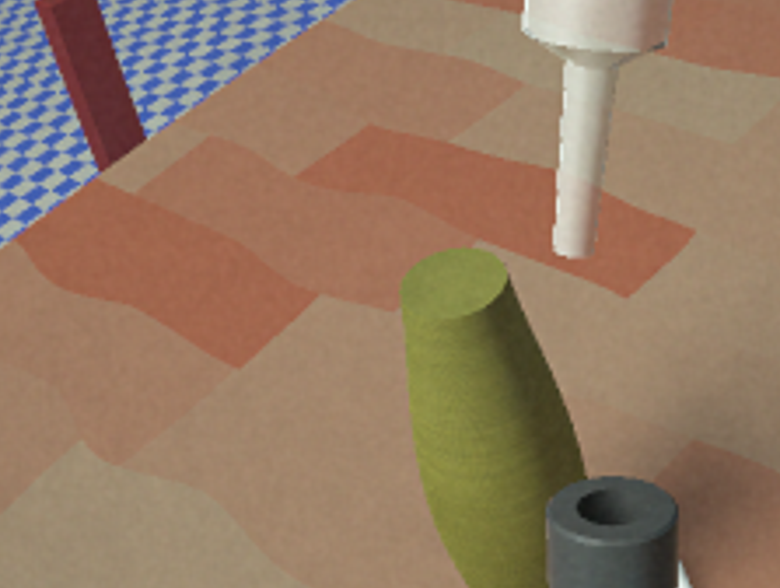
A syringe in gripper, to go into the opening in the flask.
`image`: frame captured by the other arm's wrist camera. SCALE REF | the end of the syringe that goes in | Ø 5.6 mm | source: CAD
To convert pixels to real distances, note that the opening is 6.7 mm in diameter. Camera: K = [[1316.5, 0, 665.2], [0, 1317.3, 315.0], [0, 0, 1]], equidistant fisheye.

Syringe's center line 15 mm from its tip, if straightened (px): (572, 119)
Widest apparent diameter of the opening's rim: 72 px
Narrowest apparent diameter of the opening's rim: 37 px

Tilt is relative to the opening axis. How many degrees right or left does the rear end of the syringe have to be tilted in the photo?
6° left.

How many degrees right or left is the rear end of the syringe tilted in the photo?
6° right.
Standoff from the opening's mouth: 13 mm
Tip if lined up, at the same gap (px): (611, 376)

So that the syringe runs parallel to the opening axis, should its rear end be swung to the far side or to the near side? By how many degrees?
1° to the far side

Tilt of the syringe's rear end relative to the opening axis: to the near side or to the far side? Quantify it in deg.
1° to the near side
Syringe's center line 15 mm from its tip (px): (586, 120)
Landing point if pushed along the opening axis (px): (575, 359)
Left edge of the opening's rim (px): (576, 507)
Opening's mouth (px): (612, 506)
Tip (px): (573, 250)

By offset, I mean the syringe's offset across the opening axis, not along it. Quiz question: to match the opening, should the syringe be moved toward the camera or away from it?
Toward it

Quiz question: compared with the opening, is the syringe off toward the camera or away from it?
Away from it
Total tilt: 6°
